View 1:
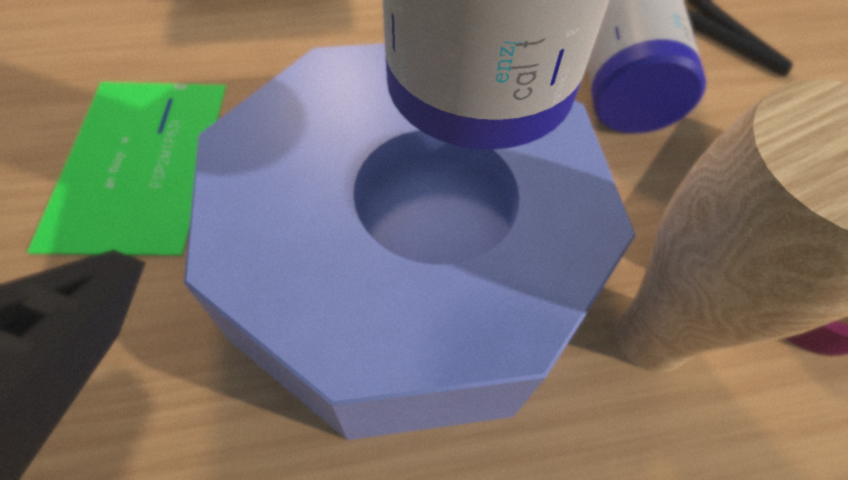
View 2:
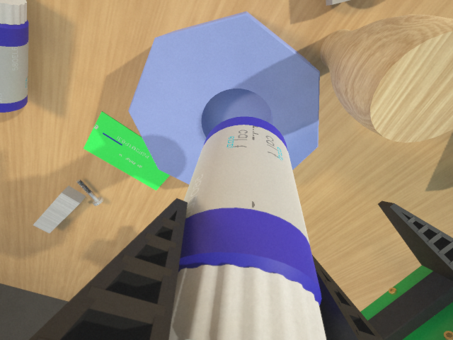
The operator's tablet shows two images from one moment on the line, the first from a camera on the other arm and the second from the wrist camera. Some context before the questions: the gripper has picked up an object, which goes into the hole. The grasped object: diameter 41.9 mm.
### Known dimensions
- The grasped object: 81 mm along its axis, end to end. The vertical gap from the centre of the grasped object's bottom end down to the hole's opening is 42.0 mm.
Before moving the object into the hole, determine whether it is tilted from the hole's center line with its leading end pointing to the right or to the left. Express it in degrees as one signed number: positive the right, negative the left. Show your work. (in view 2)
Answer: Leading end at (244, 153)
50 mm back along its center line: (239, 238)
If it were straight, that would be at (243, 238)
The difference has a component of 4.3 px to the left
At about 3.1 px/mm, that's 4.3 / 3.1 = 1.4 mm
Its tail end leans asin(1.4 / 50) = 2° that way, so its leading end points to the right
Final answer: 2
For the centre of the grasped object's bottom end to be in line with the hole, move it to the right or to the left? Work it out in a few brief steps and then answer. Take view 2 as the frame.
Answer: Leading end at (244, 153), hole at (236, 124)
Gap along the axis ≈ 42.0 mm
Pushed straight in, it lands at (245, 118)
Its miss has a component of 7.9 px to the right
Scale that way ≈ 1.48 px/mm
Offset = 7.9 / 1.48 = 5.3 mm
Final answer: left
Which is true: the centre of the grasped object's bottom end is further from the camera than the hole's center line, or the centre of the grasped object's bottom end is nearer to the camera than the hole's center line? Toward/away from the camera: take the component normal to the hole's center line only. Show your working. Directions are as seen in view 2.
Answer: View 2: leading end at (244, 153), hole at (236, 124)
View 1: leading end at (480, 85), hole at (436, 191)
Let g be the gap along the axis, d the offset away from view 2's camera, and s the offset to the right in view 2
s ≈ 5.3 mm
In view 2 it looks 14.0 mm out along the axis: 0.44 g + 0.9 d - 0.04 s = 14.0
In view 1 it looks 24.7 mm out along the axis: 0.59 g - 0.57 d - 0.57 s = 24.7
Solving: g = 42.3 mm, d = -4.9 mm
Final answer: nearer
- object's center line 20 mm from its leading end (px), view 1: (491, 4)
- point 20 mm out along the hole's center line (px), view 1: (441, 146)
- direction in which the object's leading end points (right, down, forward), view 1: [-0.02, 0.53, 0.85]
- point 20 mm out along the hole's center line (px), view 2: (235, 139)
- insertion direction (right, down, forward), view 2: [0.07, -0.59, 0.80]
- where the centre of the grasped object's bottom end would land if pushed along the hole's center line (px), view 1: (461, 194)
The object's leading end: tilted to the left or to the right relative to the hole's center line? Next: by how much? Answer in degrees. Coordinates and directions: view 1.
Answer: right, 1°
